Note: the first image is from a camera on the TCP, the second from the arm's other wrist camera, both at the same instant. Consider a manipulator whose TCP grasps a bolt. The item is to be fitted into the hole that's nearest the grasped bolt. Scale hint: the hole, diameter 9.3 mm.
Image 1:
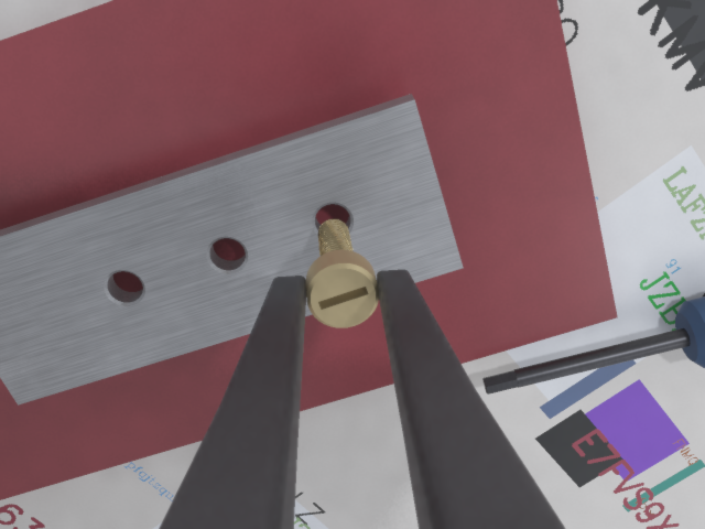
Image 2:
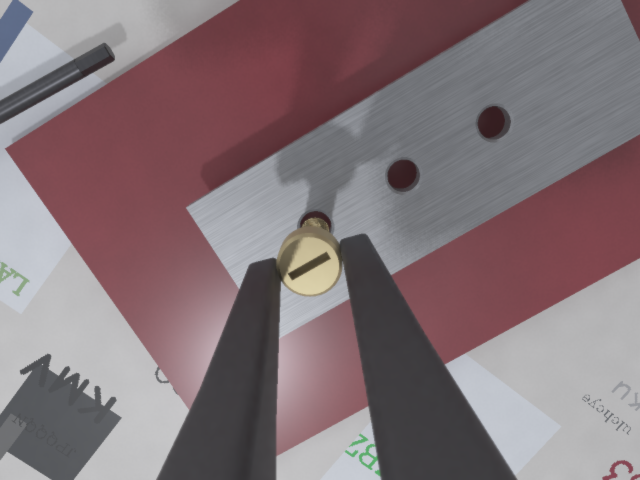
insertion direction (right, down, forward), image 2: [-0.02, -0.23, 0.97]
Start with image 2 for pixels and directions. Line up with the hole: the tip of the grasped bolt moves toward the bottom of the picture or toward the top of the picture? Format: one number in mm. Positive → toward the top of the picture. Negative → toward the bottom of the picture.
-0.4
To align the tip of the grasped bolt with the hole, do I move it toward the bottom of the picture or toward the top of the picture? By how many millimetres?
down, 0.4 mm
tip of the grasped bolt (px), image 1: x=333, y=233
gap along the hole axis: 6.5 mm
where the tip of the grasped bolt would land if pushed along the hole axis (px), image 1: x=332, y=223
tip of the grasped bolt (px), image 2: x=315, y=231
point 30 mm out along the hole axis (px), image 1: x=335, y=272
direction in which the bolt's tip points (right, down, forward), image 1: [-0.09, -0.42, 0.90]
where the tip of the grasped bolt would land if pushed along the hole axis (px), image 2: x=315, y=226
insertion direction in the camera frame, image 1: [-0.05, -0.43, 0.90]
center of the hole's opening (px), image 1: x=332, y=222
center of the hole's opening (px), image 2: x=315, y=227
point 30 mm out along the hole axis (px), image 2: x=315, y=253
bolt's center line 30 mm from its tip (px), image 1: x=341, y=287
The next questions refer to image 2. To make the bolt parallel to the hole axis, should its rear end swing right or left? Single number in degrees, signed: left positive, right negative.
-2.4
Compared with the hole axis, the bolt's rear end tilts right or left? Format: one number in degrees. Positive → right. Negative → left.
-2.4
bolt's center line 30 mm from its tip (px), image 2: x=310, y=260
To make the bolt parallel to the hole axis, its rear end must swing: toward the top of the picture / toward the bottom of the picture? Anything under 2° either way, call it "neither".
neither
